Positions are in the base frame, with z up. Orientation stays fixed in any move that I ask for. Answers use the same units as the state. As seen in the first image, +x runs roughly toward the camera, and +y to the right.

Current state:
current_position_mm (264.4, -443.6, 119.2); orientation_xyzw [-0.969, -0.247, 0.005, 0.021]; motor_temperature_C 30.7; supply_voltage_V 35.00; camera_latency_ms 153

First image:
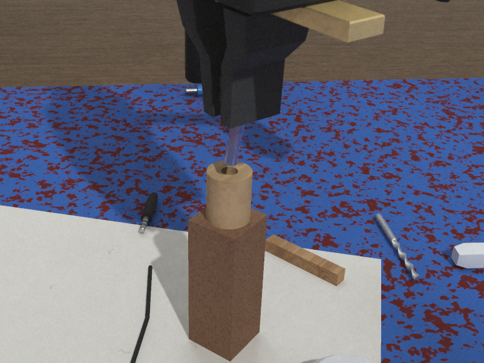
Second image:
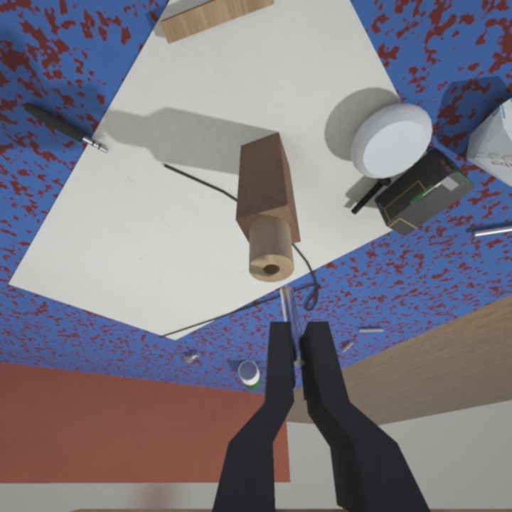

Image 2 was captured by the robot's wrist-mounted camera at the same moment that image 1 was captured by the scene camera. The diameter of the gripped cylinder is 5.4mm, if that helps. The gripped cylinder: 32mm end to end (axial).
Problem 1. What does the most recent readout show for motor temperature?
30.7 C
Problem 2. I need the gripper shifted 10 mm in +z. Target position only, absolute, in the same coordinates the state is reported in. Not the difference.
(264.4, -443.6, 129.2)
